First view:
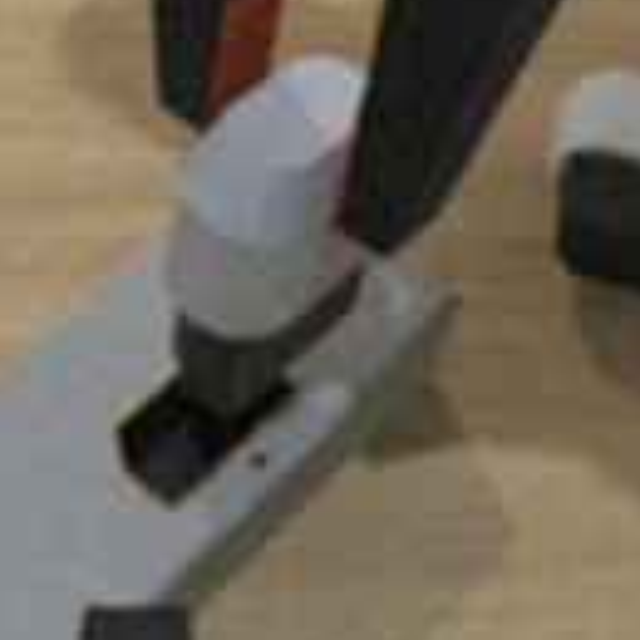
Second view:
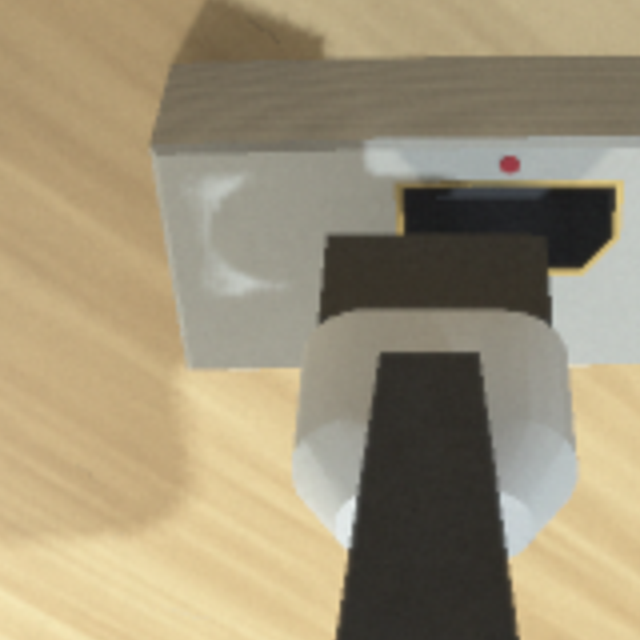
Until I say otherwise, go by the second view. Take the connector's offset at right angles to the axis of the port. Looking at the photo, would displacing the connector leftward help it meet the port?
No

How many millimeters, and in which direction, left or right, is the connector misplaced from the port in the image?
7.5 mm, left

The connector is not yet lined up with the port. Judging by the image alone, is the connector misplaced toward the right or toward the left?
Toward the left
